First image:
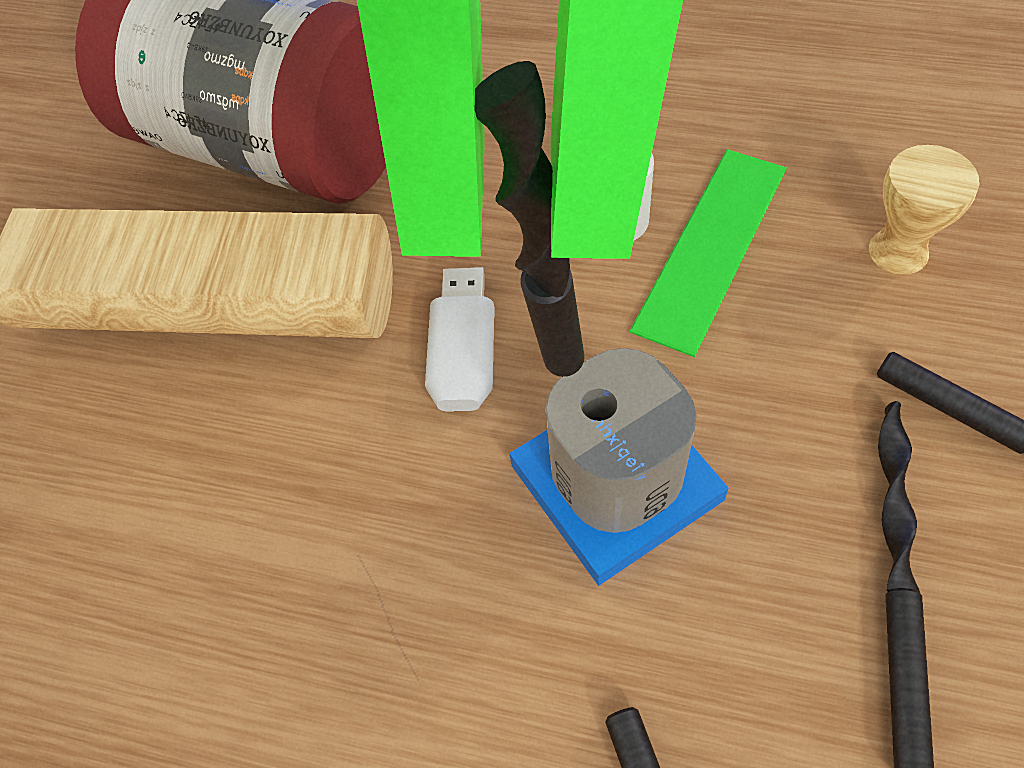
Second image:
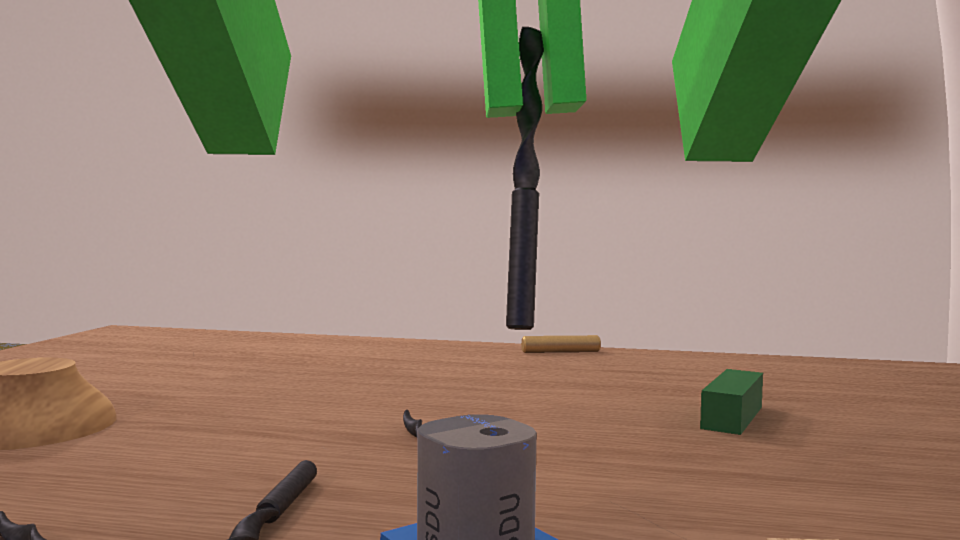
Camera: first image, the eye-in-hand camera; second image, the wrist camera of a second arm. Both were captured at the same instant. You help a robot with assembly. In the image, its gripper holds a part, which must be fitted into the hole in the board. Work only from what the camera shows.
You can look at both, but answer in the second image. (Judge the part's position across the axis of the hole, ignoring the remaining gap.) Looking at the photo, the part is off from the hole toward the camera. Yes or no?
No
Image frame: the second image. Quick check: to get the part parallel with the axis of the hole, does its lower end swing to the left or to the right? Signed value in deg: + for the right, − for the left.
1.6
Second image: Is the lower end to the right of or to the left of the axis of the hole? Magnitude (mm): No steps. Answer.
6.8 mm right
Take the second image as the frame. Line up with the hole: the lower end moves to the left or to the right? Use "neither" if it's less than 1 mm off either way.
left
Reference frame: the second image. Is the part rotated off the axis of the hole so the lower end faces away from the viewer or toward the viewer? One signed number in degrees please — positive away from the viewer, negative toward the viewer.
-13.8
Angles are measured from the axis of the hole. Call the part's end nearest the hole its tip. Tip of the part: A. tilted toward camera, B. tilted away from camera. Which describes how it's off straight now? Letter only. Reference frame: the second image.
A
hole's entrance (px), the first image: (599, 404)
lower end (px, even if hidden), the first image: (564, 358)
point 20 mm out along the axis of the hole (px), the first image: (599, 358)
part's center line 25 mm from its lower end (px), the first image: (554, 313)
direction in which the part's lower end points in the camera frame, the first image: [0.12, 0.28, 0.95]
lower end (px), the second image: (519, 329)
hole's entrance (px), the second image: (494, 431)
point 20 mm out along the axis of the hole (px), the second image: (495, 361)
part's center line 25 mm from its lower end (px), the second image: (523, 242)
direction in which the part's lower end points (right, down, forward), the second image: [-0.05, 0.99, -0.16]
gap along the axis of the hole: 28.3 mm
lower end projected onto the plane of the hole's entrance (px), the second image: (518, 426)
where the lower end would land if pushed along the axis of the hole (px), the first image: (567, 424)
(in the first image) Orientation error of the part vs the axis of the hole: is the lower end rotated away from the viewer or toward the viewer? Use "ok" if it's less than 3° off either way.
away
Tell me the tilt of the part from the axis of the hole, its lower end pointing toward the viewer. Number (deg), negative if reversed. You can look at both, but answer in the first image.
-13.7
